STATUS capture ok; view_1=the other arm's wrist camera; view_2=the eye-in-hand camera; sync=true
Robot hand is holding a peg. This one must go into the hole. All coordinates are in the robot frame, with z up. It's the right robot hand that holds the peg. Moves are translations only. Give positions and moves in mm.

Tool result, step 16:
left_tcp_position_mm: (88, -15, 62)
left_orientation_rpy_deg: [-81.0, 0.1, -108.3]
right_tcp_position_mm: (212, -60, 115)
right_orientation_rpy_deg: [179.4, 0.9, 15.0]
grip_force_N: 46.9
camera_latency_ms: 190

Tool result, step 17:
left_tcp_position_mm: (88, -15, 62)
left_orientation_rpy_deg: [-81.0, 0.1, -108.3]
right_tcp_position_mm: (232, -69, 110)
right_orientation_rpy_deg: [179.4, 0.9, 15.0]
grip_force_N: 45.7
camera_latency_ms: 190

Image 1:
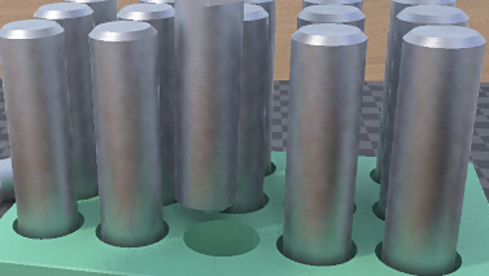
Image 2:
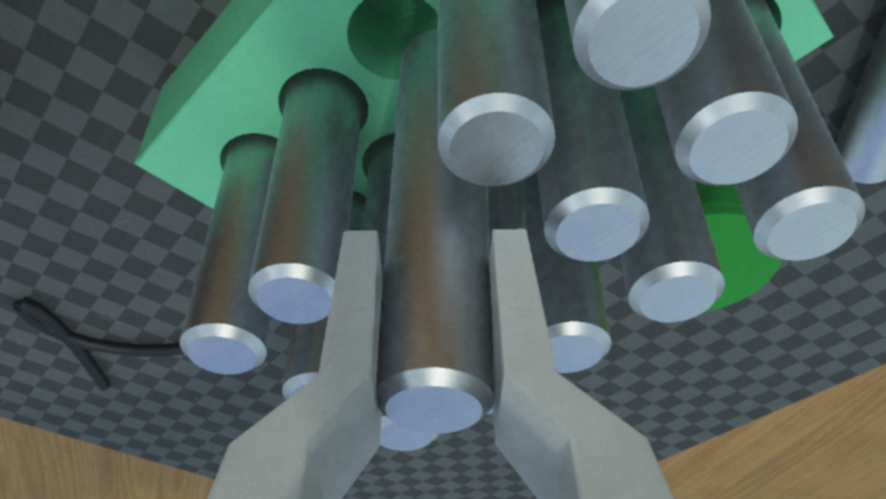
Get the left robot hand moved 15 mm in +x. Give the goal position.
(103, -15, 62)
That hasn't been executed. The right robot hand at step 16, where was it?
(212, -60, 115)
